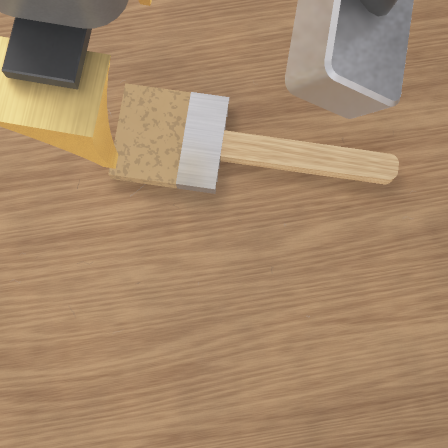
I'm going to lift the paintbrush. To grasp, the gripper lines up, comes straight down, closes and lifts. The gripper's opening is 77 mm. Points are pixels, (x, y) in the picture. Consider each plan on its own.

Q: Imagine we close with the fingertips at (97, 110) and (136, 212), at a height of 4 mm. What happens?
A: It slips out as the fingers close.

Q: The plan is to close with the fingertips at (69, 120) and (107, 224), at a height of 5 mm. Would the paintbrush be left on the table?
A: Yes.

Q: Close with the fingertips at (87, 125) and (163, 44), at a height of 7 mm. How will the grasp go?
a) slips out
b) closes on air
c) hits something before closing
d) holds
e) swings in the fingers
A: a

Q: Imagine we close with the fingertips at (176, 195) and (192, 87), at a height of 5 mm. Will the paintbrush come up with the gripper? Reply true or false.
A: true

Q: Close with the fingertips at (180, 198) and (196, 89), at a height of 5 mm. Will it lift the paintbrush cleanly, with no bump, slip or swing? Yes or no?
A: Yes

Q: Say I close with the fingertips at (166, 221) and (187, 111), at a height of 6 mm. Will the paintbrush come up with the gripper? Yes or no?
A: No

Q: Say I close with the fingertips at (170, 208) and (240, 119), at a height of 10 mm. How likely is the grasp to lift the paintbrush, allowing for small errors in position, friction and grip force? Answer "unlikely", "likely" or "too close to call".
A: too close to call
